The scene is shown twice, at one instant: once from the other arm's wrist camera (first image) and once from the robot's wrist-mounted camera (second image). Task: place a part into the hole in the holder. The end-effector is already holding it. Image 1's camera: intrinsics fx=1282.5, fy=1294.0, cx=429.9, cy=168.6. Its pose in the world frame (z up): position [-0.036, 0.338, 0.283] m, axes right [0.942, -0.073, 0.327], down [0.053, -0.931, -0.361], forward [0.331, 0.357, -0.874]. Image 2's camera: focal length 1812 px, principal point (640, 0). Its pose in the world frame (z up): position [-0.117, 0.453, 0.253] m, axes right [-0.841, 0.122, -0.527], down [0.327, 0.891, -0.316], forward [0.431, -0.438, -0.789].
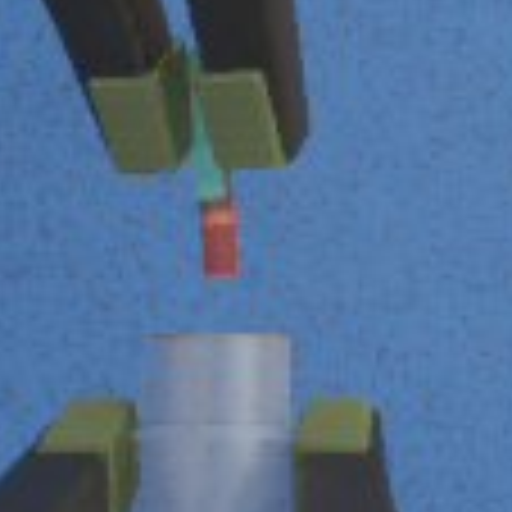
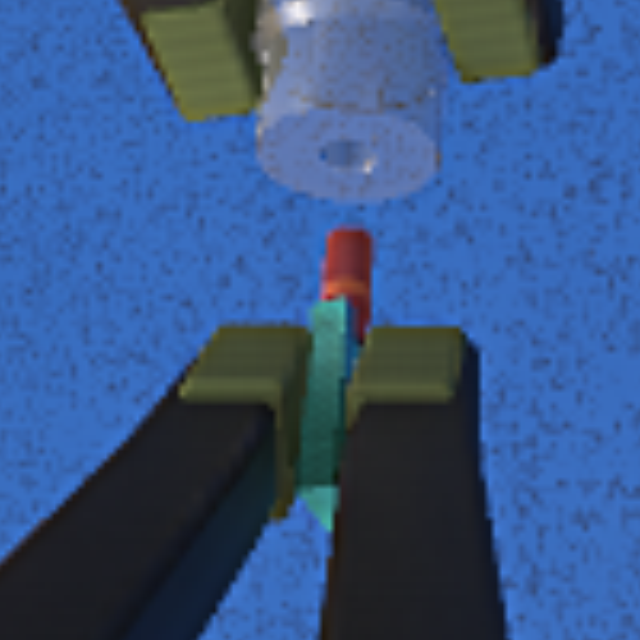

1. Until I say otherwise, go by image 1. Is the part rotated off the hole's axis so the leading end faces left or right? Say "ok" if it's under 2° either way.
right

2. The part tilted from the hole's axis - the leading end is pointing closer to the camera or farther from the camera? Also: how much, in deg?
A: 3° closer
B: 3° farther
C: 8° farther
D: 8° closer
C

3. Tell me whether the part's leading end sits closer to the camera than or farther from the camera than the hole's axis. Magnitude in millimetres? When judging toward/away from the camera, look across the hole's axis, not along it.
2 mm farther
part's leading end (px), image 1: (221, 273)
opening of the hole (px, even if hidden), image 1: (217, 336)
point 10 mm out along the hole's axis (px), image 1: (219, 262)
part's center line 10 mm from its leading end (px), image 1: (215, 200)
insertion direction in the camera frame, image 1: [0.01, 0.98, -0.18]
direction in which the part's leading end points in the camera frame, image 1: [0.08, 1.00, -0.03]
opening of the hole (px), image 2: (348, 156)
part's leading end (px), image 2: (350, 239)
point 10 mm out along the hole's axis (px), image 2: (340, 241)
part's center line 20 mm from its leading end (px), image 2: (338, 408)
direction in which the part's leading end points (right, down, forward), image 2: [-0.06, -0.71, 0.70]
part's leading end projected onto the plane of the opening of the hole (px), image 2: (356, 166)
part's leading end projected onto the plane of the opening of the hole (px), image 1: (219, 337)
